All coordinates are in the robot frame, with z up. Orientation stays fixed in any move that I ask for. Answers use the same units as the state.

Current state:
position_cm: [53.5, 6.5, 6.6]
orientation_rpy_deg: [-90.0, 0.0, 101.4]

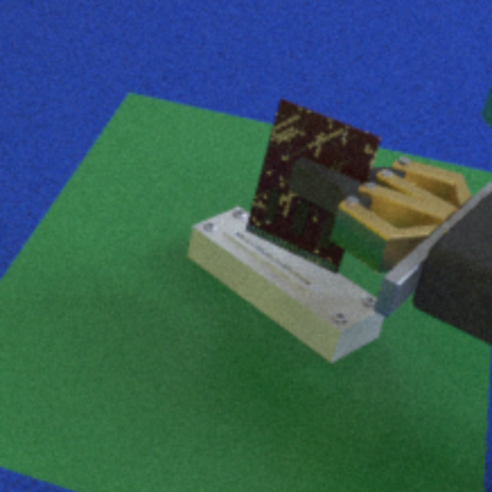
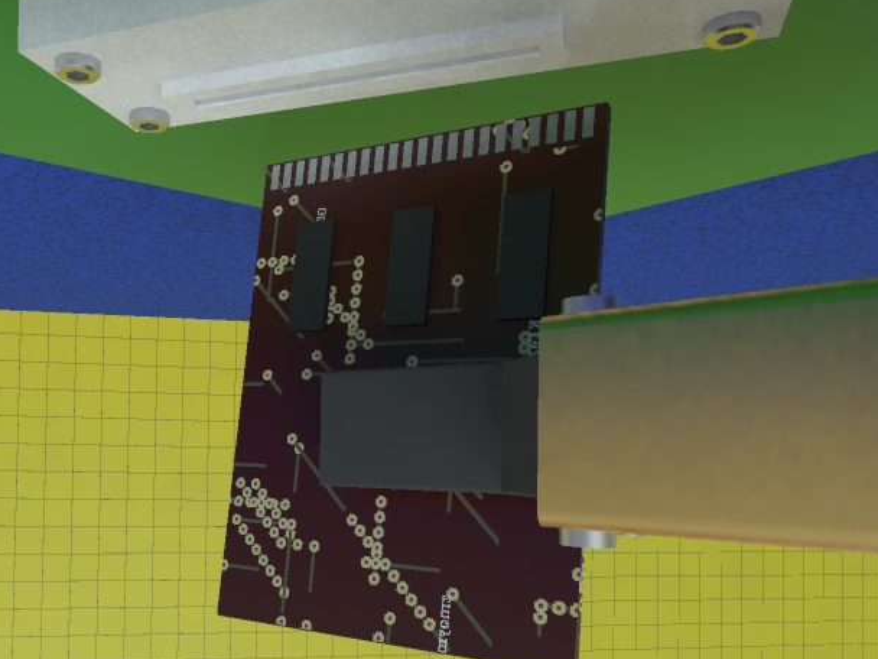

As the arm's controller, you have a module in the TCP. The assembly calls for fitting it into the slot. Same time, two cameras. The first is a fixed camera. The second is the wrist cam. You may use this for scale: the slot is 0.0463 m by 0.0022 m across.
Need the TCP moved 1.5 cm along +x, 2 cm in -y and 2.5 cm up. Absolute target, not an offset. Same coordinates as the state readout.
[55.0, 4.5, 9.1]
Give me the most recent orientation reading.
[-90.0, 0.0, 101.4]
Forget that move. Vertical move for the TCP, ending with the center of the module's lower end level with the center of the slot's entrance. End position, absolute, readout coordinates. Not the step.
[53.5, 6.5, 5.7]
